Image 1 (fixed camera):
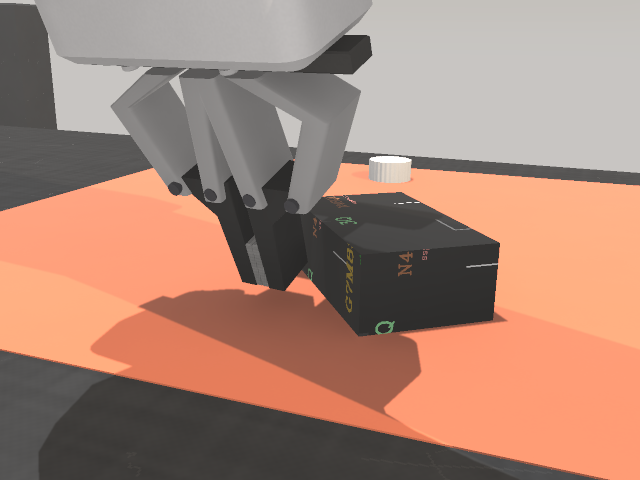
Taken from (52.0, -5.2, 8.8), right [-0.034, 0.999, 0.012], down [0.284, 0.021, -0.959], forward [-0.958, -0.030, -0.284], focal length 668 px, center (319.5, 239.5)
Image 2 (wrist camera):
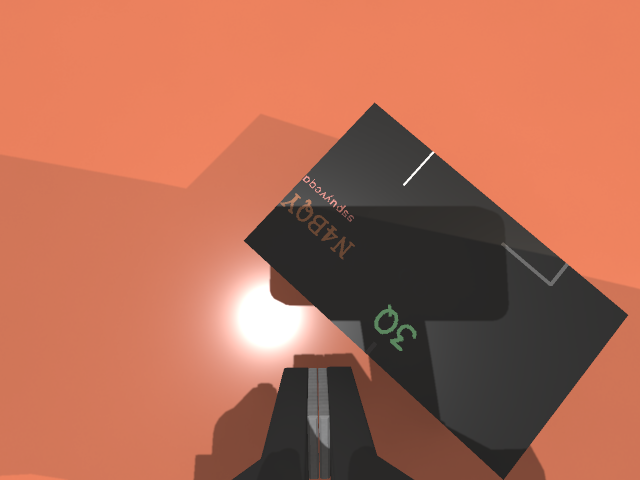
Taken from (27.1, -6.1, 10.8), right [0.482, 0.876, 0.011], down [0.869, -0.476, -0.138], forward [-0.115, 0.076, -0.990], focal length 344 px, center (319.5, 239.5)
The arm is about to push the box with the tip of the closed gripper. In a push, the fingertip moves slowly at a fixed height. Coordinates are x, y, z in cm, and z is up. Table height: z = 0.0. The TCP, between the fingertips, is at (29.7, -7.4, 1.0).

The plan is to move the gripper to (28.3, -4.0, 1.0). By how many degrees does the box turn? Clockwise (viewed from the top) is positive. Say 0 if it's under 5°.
0

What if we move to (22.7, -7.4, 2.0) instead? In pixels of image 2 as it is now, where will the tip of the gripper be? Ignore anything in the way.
(192, 165)

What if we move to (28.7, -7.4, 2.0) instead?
(299, 370)

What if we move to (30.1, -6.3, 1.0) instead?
(361, 388)
